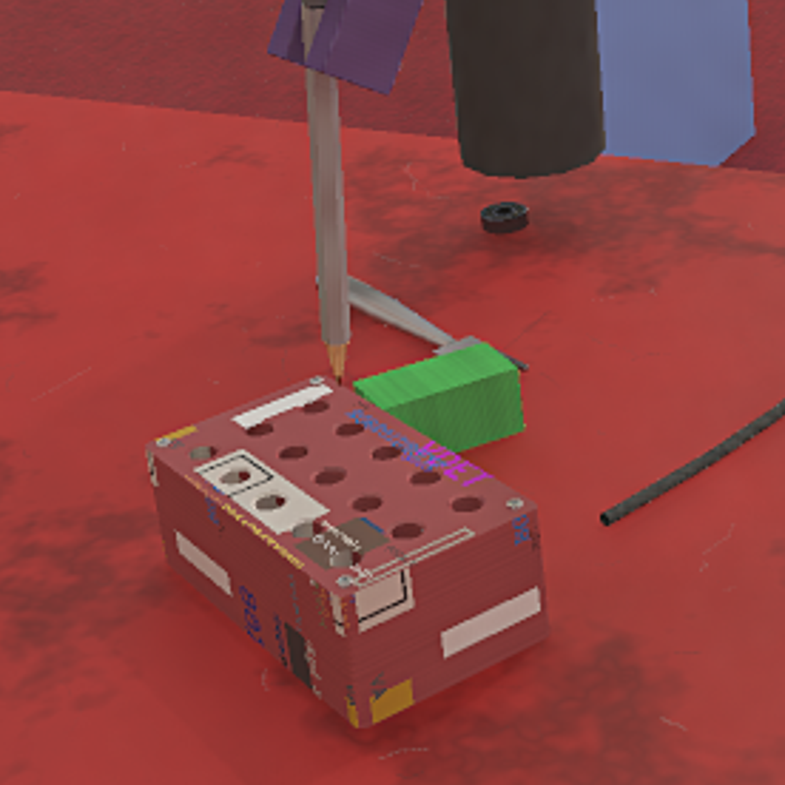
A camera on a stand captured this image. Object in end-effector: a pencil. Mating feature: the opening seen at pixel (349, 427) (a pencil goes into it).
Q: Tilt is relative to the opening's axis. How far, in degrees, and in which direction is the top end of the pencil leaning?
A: 4.1° to the right
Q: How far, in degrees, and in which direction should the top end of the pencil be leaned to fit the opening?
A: 4.1° to the left
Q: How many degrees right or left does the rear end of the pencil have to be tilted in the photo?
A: 4.1° left.
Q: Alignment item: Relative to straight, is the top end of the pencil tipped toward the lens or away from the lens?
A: The top end is tipped 6.9° toward the lens.
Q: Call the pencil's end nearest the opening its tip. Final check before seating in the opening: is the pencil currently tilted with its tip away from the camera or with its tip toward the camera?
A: It is tilted with its tip 6.9° away from the camera.
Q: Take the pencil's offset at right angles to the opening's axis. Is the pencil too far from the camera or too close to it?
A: Too close to the camera, by 79 mm.
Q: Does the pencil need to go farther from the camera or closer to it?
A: Farther from the camera, by 79 mm.
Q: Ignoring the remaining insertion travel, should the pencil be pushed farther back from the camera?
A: Yes.
